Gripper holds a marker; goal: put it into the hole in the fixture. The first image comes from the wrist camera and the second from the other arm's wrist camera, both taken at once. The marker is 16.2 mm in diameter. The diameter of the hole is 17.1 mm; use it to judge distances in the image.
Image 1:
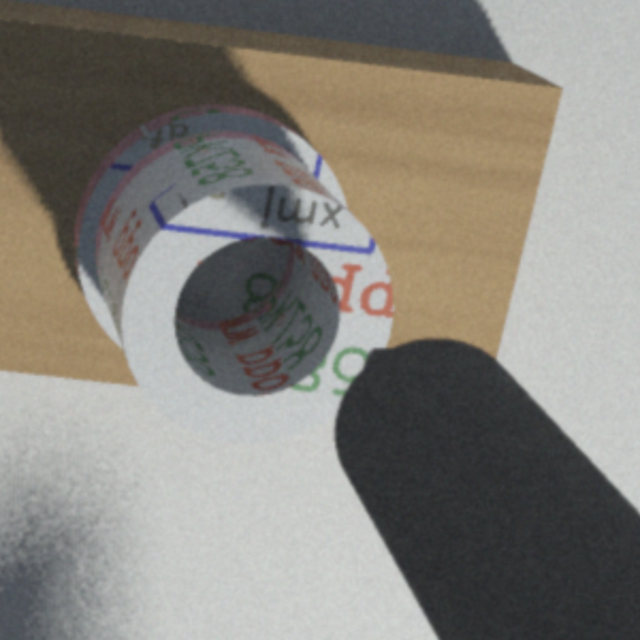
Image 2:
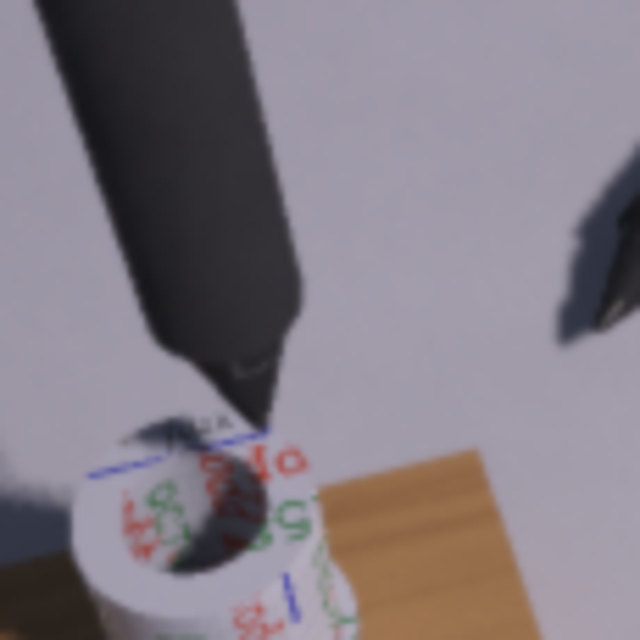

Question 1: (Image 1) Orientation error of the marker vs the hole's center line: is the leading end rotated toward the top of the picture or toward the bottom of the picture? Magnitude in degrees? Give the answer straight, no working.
1° down
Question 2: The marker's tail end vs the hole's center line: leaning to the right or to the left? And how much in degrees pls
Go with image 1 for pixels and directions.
2° left
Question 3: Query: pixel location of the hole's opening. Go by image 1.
(257, 317)
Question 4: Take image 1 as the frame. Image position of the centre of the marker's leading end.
(375, 355)
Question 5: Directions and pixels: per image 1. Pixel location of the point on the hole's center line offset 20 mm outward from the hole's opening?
(296, 379)
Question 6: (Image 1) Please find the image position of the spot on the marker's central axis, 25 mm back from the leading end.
(439, 442)
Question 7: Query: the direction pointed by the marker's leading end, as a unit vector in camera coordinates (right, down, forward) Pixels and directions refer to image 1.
[0.03, -0.34, 0.94]
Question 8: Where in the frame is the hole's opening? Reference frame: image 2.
(193, 510)
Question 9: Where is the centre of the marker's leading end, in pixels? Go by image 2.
(260, 427)
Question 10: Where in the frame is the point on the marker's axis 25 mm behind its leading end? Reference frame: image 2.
(216, 275)
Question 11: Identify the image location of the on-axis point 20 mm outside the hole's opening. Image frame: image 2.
(160, 403)
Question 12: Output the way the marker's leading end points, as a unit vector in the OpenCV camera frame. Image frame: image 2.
[0.08, 0.63, 0.78]
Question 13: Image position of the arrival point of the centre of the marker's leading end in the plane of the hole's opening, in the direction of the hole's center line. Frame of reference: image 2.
(274, 485)
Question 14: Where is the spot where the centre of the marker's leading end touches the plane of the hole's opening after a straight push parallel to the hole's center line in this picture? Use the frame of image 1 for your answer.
(349, 322)
